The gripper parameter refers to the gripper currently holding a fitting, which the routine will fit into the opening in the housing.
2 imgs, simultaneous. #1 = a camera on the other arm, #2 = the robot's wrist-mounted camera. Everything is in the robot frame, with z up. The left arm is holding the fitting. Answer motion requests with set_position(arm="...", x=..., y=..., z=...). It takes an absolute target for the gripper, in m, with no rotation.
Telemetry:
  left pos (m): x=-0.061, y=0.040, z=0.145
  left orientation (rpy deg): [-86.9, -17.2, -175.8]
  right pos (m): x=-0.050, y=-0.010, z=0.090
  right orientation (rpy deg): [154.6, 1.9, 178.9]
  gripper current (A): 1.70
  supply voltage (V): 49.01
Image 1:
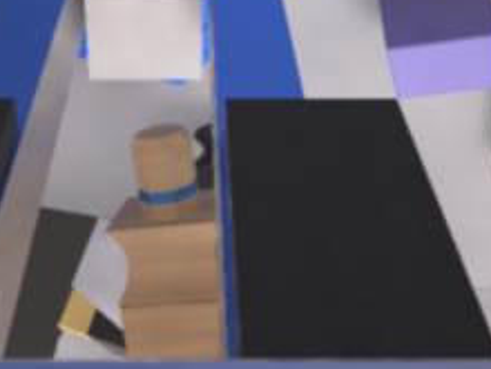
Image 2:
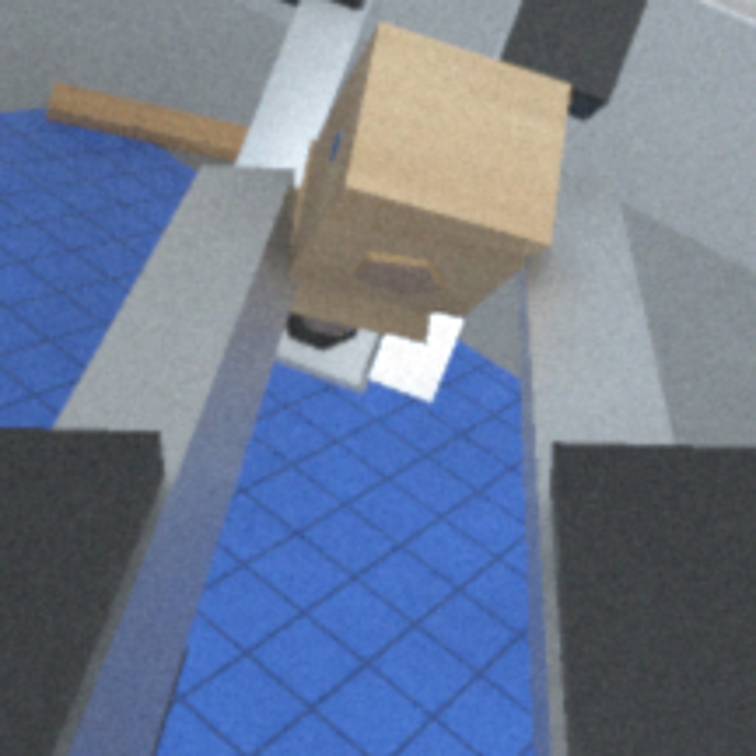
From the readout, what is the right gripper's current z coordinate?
0.090 m
